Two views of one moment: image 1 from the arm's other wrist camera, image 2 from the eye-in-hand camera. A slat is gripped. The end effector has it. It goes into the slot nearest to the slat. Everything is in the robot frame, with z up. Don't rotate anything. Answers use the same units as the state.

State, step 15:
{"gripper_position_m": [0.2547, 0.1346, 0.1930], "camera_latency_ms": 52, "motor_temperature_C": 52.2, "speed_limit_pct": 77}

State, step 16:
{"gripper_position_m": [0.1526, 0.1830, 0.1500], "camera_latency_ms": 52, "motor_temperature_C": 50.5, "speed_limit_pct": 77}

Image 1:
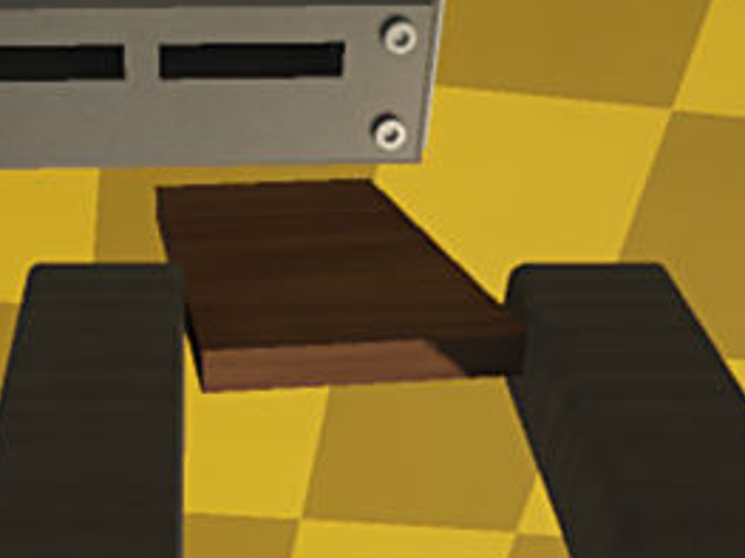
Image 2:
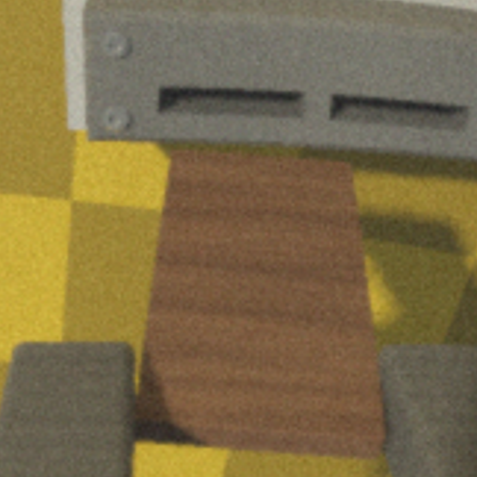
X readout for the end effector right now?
0.1526 m
